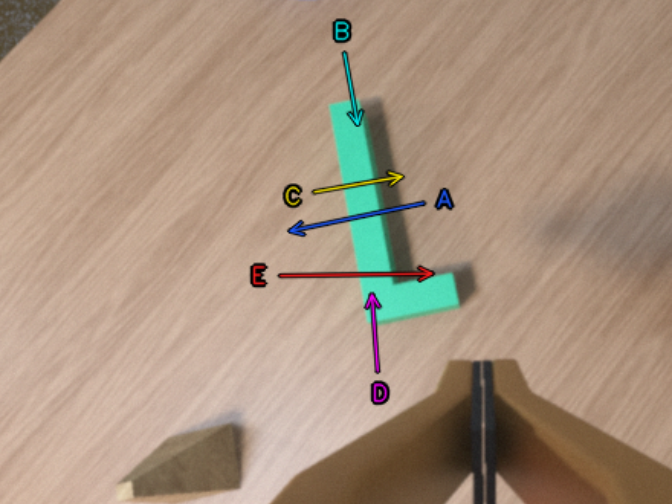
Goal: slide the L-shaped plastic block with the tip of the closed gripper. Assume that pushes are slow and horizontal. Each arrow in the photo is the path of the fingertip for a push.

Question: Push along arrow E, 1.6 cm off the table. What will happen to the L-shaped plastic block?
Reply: It slides, and turns counterclockwise by about 35° (seen from above).
